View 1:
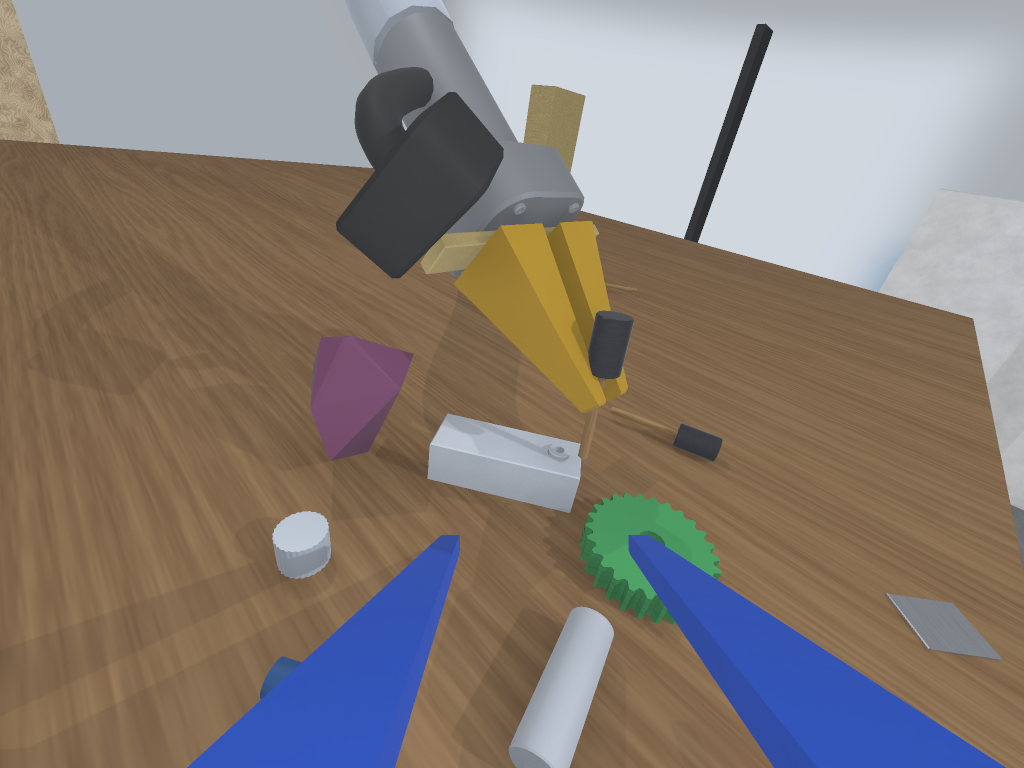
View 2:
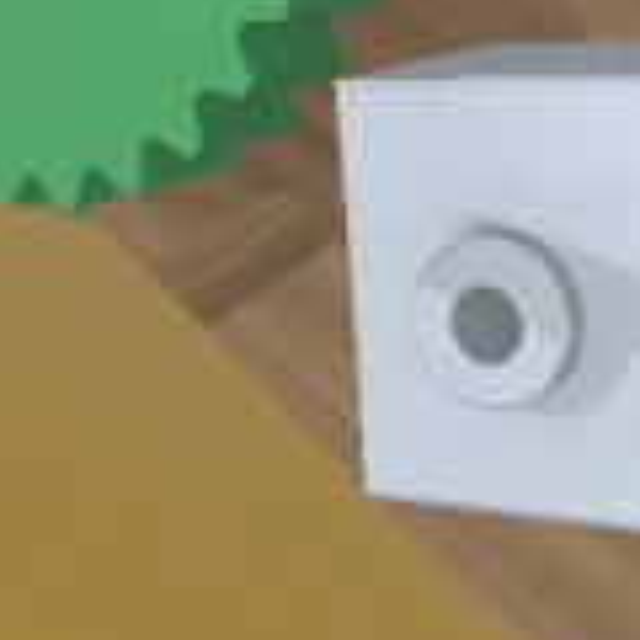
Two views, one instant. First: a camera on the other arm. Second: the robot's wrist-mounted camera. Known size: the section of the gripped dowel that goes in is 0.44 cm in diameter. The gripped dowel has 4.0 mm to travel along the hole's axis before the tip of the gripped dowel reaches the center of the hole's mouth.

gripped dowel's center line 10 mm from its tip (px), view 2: [204, 282]
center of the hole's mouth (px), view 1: [559, 449]
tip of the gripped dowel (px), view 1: [582, 456]
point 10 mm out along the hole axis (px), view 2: [403, 367]
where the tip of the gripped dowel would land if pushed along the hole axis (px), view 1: [580, 462]
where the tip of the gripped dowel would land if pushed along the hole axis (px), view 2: [328, 216]
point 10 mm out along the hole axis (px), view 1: [564, 432]
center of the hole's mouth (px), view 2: [486, 325]
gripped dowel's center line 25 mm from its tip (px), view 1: [594, 407]
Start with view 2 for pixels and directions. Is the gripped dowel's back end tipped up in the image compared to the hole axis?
no
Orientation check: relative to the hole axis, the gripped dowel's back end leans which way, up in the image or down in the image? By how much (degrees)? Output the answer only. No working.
7 degrees down
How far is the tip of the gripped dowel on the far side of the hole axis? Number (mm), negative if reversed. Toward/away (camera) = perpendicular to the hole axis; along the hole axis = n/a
+7.4
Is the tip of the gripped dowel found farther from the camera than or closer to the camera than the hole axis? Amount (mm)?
7.4 mm farther
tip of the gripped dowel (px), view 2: [293, 228]
